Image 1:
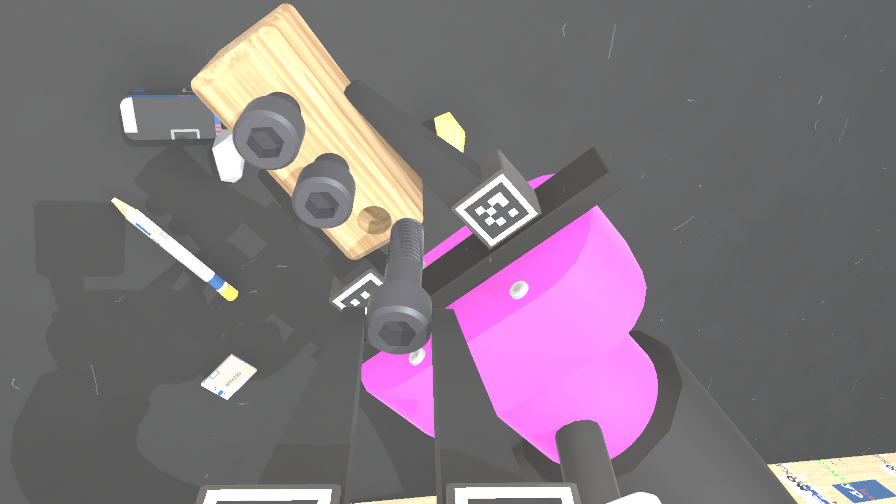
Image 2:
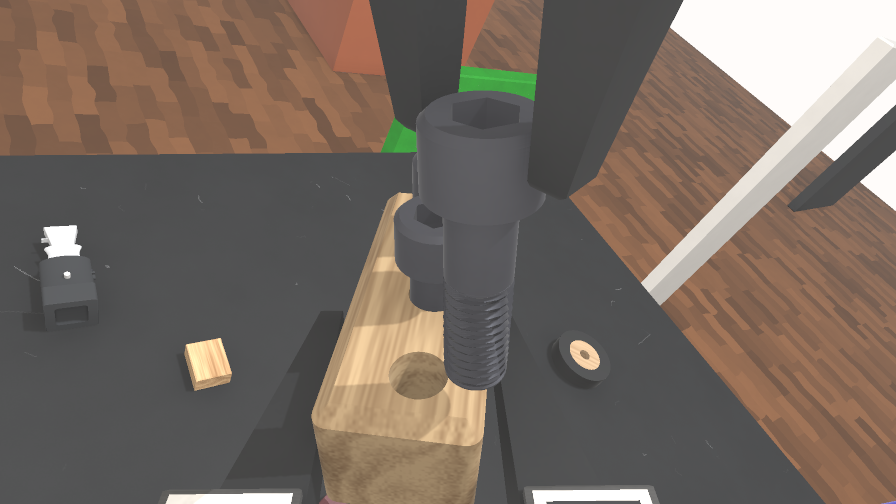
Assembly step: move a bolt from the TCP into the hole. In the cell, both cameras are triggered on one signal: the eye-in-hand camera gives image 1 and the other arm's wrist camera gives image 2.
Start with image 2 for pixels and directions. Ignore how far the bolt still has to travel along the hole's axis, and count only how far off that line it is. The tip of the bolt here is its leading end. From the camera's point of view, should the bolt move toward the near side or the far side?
Toward the far side.
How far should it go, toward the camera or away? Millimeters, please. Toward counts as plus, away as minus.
-3.9 mm
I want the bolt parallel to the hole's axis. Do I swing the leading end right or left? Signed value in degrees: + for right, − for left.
-2
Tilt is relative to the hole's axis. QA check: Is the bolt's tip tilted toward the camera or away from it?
The tip is tilted 2° toward the camera.
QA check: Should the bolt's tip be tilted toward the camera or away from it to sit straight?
The tip should be tilted 2° away from the camera.
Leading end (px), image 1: (408, 231)
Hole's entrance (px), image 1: (374, 220)
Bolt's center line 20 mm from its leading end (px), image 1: (402, 286)
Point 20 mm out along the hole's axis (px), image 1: (369, 271)
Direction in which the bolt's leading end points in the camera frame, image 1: [0.00, -0.59, 0.81]
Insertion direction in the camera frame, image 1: [-0.05, -0.59, 0.81]
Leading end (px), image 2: (475, 367)
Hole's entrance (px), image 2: (418, 374)
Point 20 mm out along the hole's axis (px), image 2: (419, 264)
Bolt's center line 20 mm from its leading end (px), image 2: (480, 237)
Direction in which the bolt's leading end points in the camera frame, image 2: [0.00, 0.80, 0.60]
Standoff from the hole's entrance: 0.69 cm
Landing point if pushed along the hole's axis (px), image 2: (471, 400)
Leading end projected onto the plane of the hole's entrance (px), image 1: (408, 215)
